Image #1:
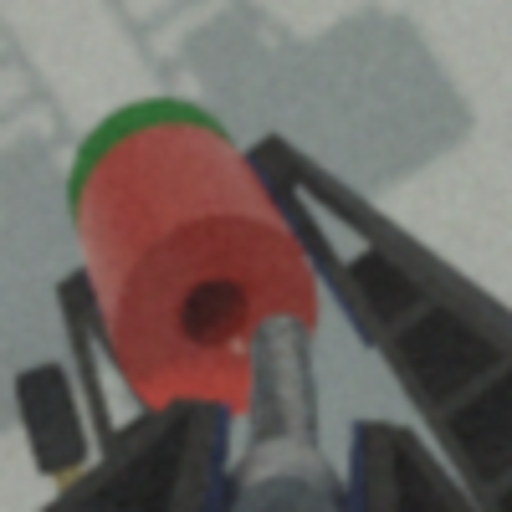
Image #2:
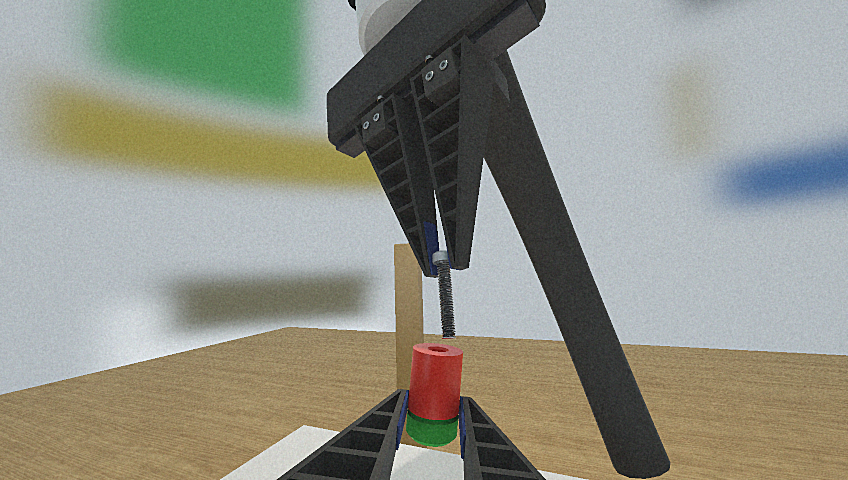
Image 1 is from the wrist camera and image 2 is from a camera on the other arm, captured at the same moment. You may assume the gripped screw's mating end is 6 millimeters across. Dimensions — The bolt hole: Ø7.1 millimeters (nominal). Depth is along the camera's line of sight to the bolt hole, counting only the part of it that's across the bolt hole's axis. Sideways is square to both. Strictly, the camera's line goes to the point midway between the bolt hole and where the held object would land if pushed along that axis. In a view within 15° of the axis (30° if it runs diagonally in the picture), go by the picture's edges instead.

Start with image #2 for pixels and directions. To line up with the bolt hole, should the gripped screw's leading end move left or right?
left

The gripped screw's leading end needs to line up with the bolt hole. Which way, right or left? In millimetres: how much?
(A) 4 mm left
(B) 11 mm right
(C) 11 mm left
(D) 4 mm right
A

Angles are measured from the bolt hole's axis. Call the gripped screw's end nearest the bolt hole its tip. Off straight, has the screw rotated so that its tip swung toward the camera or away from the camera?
Toward the camera

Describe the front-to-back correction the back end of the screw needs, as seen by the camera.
Leaning toward the camera

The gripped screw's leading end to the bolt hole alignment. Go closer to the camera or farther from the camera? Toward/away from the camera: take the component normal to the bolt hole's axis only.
farther

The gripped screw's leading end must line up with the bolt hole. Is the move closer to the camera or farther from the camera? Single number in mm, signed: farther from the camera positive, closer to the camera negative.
3
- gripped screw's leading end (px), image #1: (282, 344)
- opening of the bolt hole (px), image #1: (217, 318)
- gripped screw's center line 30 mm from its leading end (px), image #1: (284, 493)
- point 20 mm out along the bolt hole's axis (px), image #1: (271, 433)
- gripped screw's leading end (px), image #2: (449, 338)
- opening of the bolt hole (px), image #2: (438, 349)
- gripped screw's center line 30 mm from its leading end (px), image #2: (443, 266)
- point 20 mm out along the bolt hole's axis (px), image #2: (442, 299)
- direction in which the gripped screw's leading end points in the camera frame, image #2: [0.05, 0.93, -0.36]
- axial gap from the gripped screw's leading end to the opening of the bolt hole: 5 mm
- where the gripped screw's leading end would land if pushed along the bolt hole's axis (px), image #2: (448, 351)
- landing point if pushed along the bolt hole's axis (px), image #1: (268, 317)

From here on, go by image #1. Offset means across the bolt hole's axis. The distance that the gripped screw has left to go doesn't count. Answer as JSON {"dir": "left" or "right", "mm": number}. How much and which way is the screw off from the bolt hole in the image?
{"dir": "right", "mm": 4}

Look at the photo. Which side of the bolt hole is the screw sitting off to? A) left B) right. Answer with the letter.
B
